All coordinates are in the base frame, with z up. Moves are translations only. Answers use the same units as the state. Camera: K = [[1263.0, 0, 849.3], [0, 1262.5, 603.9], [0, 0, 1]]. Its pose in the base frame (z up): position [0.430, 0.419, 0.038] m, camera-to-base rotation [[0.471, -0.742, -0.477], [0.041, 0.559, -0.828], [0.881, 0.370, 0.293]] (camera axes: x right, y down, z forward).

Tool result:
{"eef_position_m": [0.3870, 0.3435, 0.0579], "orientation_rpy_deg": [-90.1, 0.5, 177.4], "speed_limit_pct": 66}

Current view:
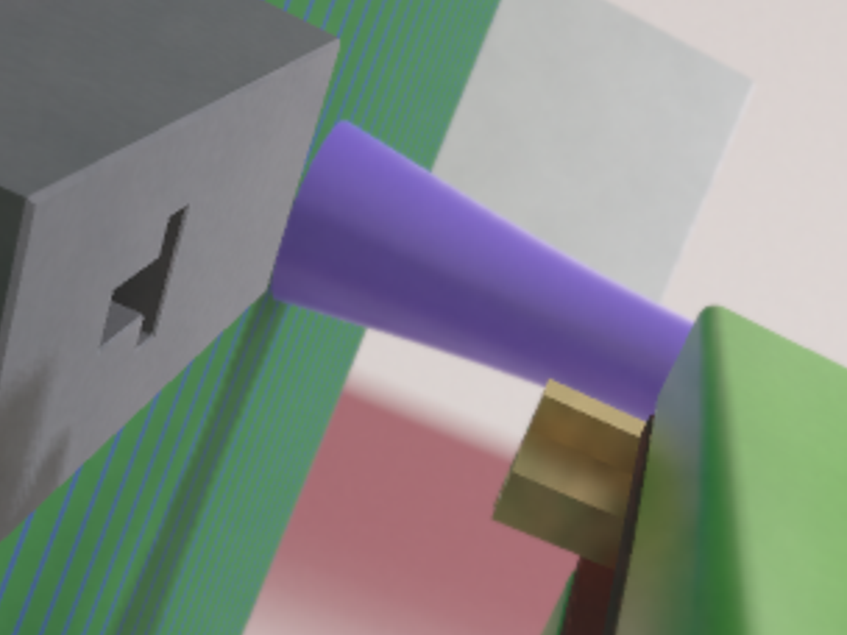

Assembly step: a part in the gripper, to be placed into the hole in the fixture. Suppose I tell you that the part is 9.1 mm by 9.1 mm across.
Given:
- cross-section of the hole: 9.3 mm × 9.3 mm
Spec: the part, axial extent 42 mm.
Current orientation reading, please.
[-90.1, 0.5, 177.4]
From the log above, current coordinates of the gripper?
[0.3870, 0.3435, 0.0579]
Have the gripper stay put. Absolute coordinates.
[0.3870, 0.3435, 0.0579]
